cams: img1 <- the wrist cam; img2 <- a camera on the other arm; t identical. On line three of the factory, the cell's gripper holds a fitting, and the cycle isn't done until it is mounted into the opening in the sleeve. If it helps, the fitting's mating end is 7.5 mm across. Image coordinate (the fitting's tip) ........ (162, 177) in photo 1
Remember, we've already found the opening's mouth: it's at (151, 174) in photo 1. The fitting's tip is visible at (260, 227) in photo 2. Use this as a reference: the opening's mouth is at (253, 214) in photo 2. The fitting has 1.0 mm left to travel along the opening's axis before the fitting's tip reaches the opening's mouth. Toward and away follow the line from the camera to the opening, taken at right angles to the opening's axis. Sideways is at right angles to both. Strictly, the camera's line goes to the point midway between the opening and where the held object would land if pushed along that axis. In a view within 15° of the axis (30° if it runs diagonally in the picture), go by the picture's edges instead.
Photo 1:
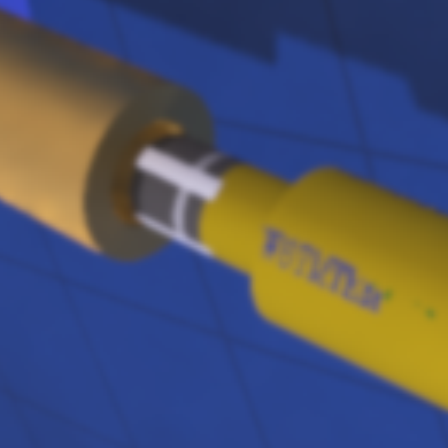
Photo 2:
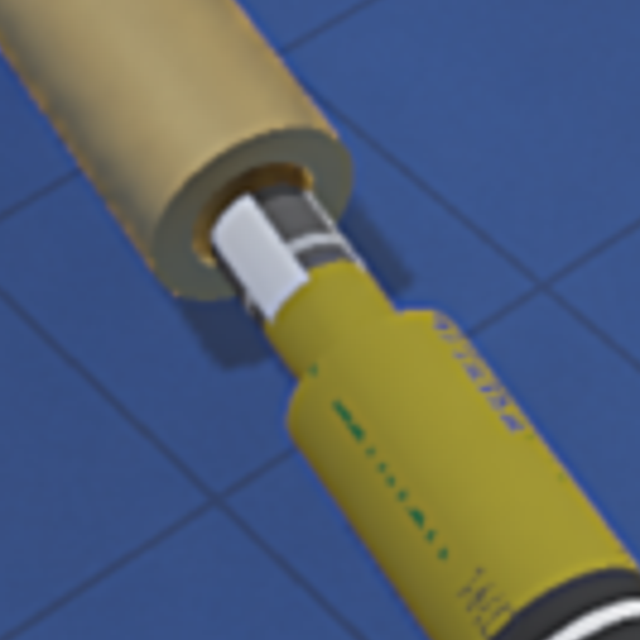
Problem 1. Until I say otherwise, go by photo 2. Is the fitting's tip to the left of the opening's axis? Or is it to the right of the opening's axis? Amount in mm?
0 mm
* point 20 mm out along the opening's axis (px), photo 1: (350, 267)
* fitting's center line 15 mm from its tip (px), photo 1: (308, 246)
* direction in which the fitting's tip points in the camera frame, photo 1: [-0.85, -0.31, 0.43]
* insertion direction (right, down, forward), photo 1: [-0.85, -0.31, 0.43]
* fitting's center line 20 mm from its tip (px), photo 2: (416, 442)
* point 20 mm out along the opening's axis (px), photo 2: (408, 429)
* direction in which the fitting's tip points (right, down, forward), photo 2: [-0.47, -0.64, 0.61]
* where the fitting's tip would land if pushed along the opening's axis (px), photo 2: (253, 216)
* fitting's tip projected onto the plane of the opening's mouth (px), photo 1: (153, 172)
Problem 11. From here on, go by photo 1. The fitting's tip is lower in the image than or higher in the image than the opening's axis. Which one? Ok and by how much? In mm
0 mm
